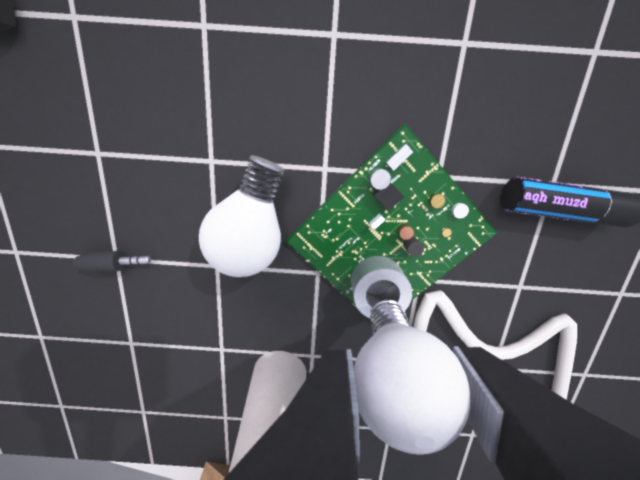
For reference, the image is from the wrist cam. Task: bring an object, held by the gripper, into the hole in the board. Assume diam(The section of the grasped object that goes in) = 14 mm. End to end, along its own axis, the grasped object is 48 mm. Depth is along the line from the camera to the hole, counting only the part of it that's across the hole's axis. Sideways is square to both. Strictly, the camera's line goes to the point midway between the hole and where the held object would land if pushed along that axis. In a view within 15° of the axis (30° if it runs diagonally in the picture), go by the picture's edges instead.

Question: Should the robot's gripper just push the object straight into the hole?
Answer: No. Tilt the object's tail end 2.7° right and 4.1° toward the camera, pivoting on its leading end. Shift the object 1.2 mm right and 3.1 mm toward the camera. Then guide it straight in.

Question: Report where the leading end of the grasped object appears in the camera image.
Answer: (386, 313)

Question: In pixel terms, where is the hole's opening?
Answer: (383, 295)

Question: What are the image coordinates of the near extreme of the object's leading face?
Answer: (381, 300)

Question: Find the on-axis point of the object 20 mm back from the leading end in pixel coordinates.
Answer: (398, 351)

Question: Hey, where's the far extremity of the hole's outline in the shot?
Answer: (388, 309)

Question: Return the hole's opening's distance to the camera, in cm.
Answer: 12.2 cm

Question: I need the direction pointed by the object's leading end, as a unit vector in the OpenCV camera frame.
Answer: [0.04, -0.38, 0.92]

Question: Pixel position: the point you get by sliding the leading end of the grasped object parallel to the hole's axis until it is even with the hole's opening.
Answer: (382, 302)
